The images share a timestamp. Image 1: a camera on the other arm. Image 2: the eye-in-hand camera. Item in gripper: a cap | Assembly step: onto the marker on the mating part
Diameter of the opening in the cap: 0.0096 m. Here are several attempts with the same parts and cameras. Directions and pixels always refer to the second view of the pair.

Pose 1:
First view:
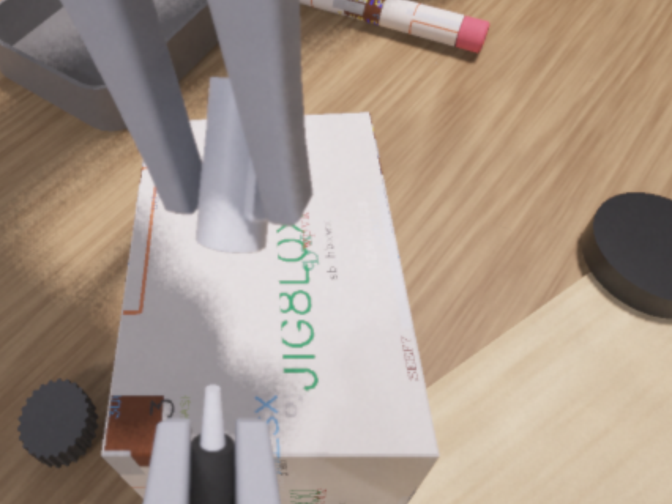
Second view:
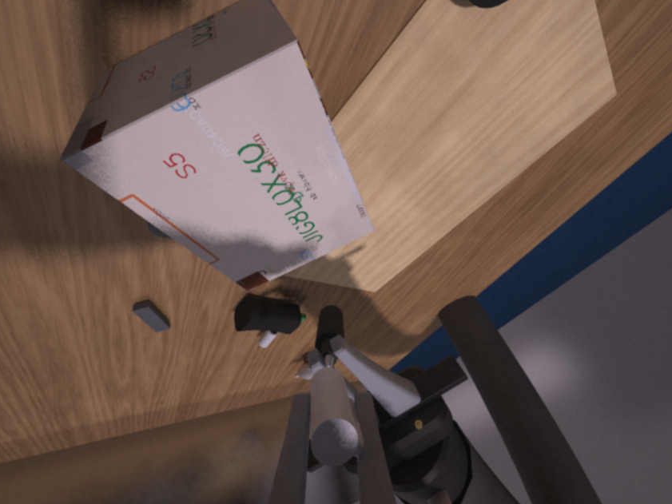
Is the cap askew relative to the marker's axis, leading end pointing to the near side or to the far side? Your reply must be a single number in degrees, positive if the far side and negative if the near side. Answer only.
2
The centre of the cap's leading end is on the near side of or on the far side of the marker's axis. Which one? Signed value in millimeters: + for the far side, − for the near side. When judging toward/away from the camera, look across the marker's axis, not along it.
-6.2
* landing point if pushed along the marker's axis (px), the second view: [328, 355]
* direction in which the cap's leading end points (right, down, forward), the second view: [-0.11, 0.01, 0.99]

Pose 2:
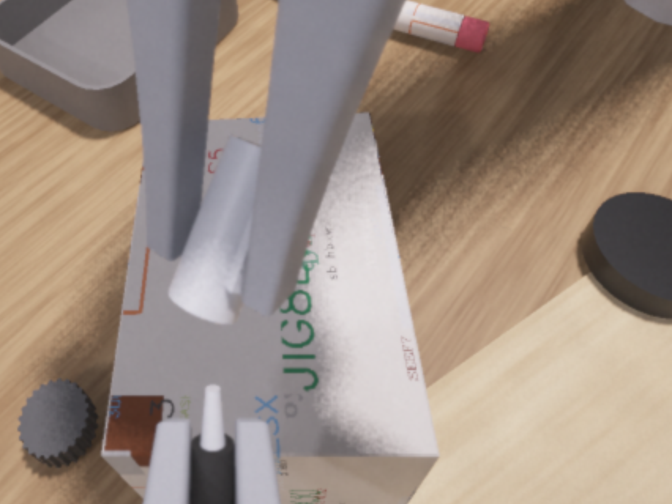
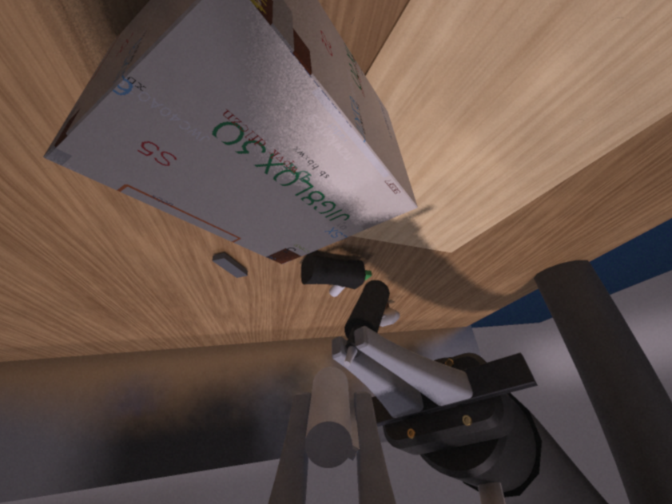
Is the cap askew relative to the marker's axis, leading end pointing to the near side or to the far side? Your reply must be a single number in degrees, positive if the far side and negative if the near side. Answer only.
17
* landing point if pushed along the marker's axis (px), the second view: [340, 360]
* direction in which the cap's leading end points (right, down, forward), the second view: [-0.02, -0.01, 1.00]

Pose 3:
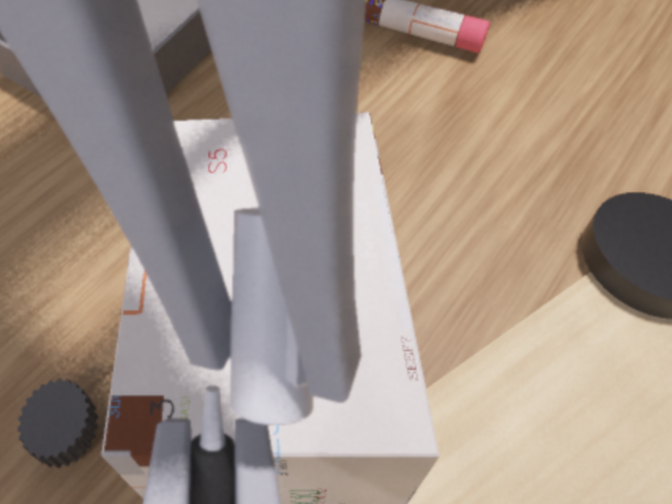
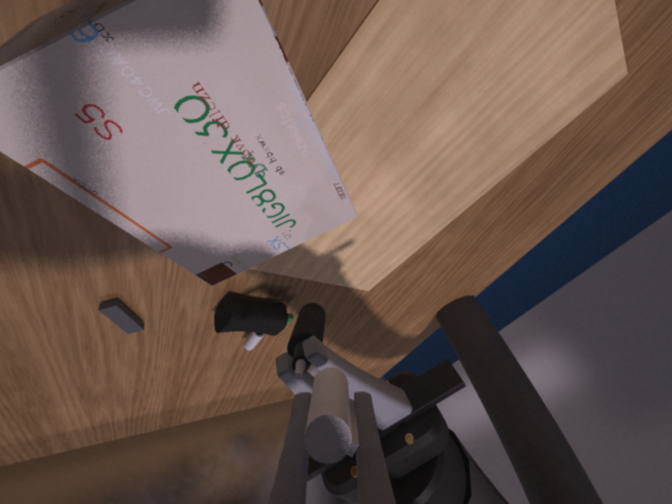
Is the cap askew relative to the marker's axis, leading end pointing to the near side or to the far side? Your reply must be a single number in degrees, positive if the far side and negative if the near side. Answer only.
3
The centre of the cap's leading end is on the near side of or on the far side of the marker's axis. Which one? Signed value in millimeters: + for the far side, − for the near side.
1.1
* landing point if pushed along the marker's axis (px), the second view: [330, 382]
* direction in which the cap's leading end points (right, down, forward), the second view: [-0.01, 0.05, 1.00]

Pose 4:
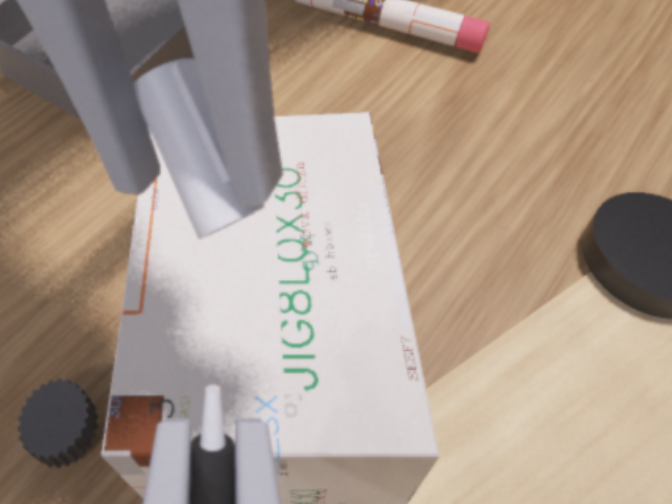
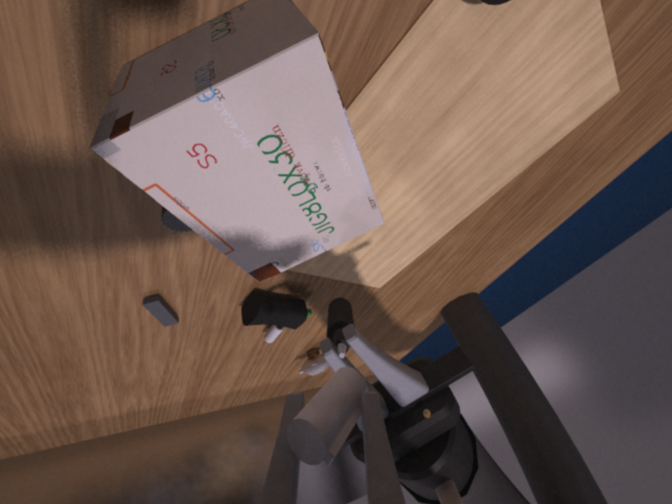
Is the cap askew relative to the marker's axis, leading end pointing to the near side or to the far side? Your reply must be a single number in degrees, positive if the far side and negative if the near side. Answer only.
-1
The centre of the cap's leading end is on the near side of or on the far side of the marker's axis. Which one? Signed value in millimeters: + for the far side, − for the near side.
-2.4
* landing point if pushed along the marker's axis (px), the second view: [347, 350]
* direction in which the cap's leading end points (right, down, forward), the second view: [0.45, -0.06, 0.89]

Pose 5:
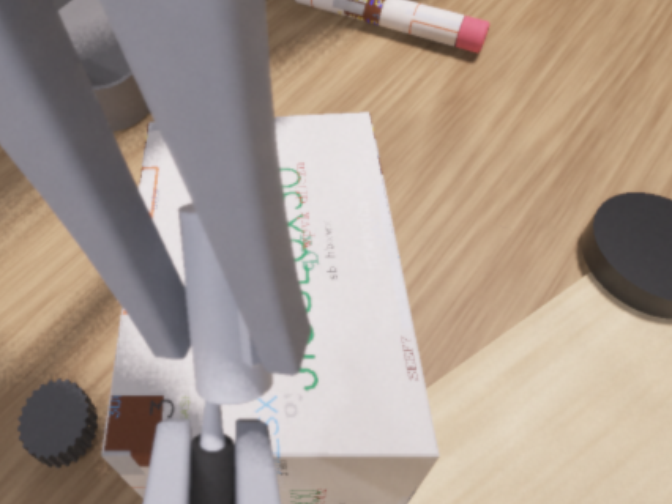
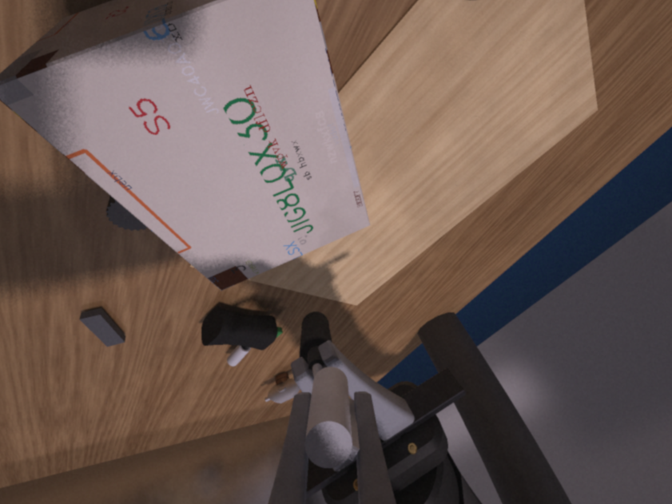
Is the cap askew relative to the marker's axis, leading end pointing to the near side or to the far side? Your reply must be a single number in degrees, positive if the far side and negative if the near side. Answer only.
-3
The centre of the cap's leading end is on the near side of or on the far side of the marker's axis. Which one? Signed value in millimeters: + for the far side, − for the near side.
1.4
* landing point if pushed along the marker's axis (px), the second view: [330, 381]
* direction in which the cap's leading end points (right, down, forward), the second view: [-0.02, -0.01, 1.00]
